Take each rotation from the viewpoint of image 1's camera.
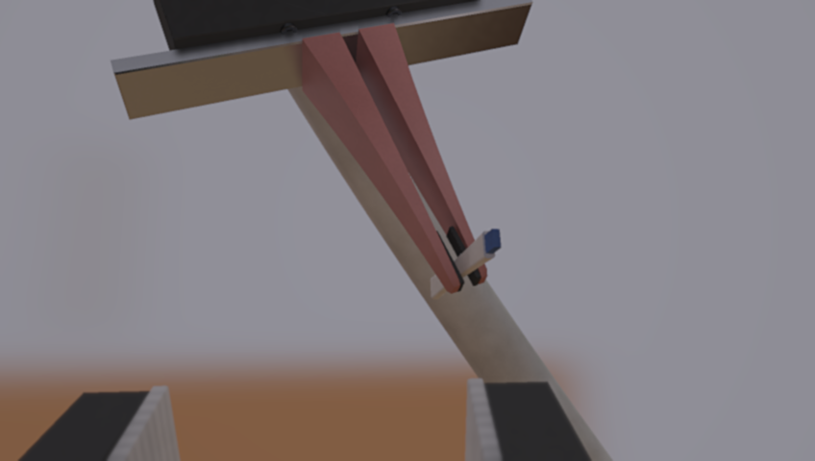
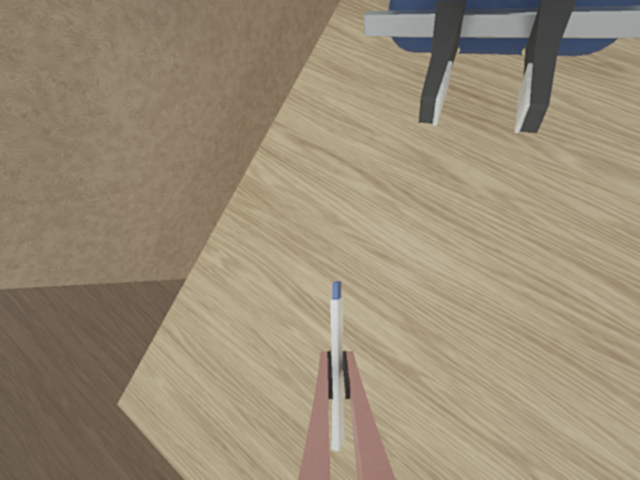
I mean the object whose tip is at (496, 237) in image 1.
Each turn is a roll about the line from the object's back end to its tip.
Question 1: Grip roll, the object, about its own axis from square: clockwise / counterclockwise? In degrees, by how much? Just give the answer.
clockwise, 18 degrees
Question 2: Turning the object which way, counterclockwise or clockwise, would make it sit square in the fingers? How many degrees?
counterclockwise, 18 degrees
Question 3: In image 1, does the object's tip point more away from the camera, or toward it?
toward
